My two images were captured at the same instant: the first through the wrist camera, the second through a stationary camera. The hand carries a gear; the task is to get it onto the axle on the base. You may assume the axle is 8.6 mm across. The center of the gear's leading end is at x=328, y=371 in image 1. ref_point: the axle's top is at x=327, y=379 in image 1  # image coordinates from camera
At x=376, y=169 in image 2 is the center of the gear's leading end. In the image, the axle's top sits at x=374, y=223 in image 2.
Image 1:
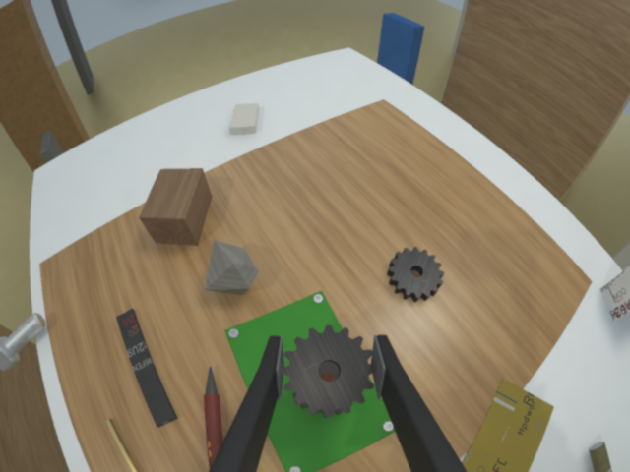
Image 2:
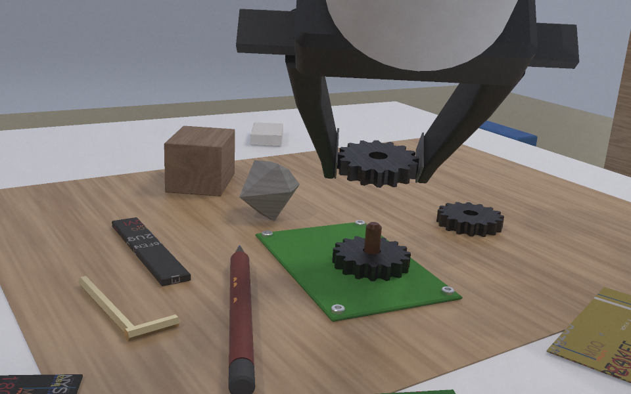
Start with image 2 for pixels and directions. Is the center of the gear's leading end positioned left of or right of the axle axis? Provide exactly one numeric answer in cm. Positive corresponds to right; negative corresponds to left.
-0.1

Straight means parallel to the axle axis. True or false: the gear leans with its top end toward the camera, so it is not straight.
True

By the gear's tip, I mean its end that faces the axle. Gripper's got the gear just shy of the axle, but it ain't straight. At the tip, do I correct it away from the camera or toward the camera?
Toward

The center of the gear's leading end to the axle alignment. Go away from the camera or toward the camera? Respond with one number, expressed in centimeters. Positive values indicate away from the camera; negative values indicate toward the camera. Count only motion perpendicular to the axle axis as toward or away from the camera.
0.1

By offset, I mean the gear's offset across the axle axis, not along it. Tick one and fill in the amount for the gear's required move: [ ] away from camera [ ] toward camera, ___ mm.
Away from camera, 1 mm

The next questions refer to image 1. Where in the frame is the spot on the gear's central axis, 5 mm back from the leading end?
x=328, y=371

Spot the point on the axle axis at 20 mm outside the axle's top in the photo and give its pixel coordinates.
x=329, y=373

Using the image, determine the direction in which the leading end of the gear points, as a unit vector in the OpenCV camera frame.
[0.00, 0.47, 0.88]

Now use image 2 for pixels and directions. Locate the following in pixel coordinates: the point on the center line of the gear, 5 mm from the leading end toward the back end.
x=377, y=161

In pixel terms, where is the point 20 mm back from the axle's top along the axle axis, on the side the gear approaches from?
x=377, y=188

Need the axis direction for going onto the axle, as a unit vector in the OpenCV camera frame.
[-0.05, 0.94, 0.33]

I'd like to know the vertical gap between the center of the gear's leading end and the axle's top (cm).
3.1

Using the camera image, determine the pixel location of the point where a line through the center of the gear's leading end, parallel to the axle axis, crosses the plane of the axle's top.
x=372, y=224

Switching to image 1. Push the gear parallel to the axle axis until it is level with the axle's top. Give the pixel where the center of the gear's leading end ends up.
x=325, y=380

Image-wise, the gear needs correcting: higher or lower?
Higher
